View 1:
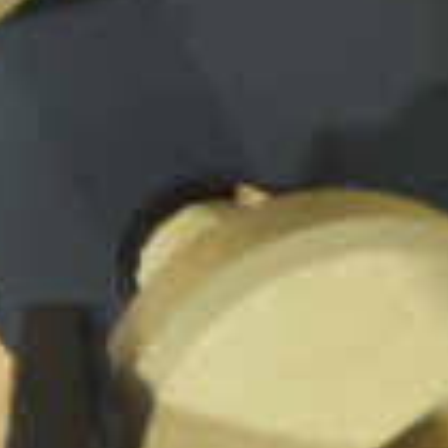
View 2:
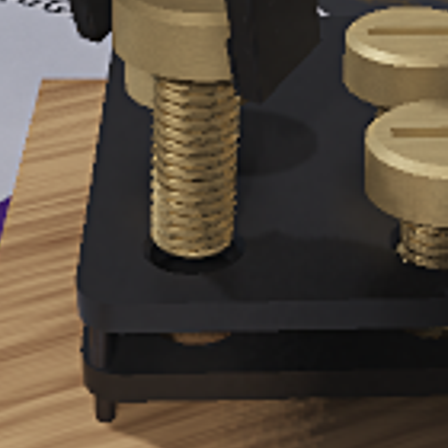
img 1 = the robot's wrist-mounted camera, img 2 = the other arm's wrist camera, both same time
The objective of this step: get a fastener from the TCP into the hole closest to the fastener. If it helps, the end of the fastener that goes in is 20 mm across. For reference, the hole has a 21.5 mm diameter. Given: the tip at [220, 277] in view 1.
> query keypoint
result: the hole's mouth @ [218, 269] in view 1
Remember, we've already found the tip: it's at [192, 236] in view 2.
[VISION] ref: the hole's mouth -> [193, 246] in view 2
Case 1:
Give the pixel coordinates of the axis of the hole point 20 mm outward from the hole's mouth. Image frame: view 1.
[239, 311]

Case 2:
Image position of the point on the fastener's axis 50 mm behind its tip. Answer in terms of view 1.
[324, 412]

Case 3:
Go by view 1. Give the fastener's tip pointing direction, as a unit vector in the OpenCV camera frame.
[0.05, -0.17, 0.98]

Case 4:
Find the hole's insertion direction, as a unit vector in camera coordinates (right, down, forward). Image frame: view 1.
[0.11, -0.18, 0.98]

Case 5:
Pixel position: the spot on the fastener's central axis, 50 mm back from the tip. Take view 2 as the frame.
[198, 48]

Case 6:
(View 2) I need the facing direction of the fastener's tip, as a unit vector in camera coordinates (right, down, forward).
[-0.06, 0.87, 0.50]

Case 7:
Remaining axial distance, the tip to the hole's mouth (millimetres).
2.9 mm

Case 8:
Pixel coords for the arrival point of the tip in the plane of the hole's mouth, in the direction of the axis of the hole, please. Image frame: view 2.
[192, 247]

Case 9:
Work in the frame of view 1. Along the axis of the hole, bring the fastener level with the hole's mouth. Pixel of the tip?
[217, 272]

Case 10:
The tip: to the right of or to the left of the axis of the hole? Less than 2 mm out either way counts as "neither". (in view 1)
neither

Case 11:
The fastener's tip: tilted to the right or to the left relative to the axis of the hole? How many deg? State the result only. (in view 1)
Left, 3 degrees

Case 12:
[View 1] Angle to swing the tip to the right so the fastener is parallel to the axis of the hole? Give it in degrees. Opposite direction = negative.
+3

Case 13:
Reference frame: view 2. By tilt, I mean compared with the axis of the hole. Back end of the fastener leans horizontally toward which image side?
Right
